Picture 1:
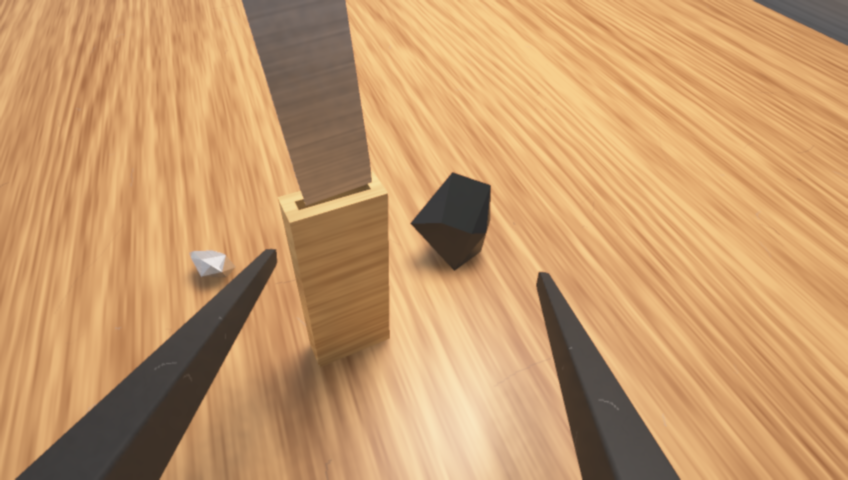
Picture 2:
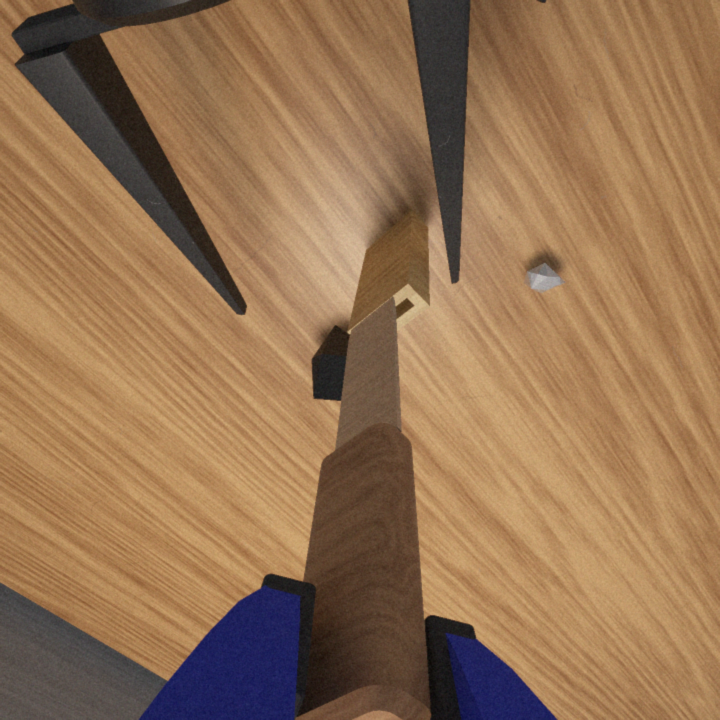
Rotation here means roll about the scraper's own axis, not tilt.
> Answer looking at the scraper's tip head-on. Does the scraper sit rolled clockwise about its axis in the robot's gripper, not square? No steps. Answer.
No
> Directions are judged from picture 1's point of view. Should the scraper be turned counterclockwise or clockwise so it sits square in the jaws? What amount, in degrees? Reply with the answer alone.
Counterclockwise, 29.9°
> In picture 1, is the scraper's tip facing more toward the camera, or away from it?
Away
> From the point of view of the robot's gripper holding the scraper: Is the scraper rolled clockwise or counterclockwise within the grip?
Clockwise
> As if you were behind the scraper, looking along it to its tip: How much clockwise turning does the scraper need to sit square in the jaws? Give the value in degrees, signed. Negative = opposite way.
-29.9
